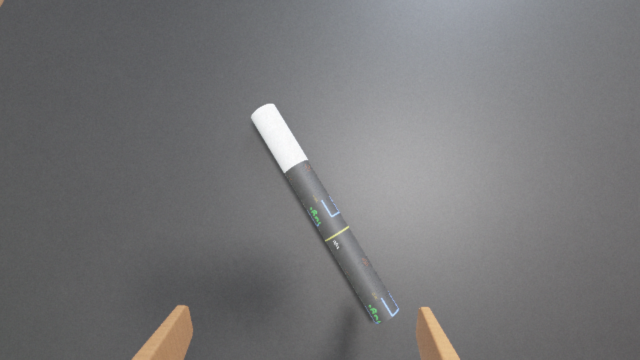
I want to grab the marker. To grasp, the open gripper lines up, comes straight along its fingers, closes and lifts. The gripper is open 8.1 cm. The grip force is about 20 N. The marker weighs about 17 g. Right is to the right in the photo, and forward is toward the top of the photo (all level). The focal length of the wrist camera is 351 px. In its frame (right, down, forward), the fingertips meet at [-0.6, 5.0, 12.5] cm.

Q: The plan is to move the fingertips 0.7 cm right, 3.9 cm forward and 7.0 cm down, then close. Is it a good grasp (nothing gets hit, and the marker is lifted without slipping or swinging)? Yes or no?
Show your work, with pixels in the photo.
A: Open fingertips: [254, 214] and [396, 213]
Their height above the table: 1.5 cm
Way in: clear.
The fingers overlap it by 0.5 cm from their tips.
They meet a corner or a slope.
That's too steep for friction to hold.
Answer: No

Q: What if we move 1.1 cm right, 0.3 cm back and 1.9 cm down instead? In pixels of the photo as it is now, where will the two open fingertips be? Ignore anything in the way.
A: [234, 314] and [432, 316]

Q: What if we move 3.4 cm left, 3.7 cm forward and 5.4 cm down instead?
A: [171, 216] and [324, 216]

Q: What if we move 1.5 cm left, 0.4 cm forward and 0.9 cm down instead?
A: [162, 300] and [370, 301]

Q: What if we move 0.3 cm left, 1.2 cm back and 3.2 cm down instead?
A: [210, 325] and [392, 327]

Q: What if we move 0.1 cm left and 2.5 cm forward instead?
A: [190, 246] and [411, 247]
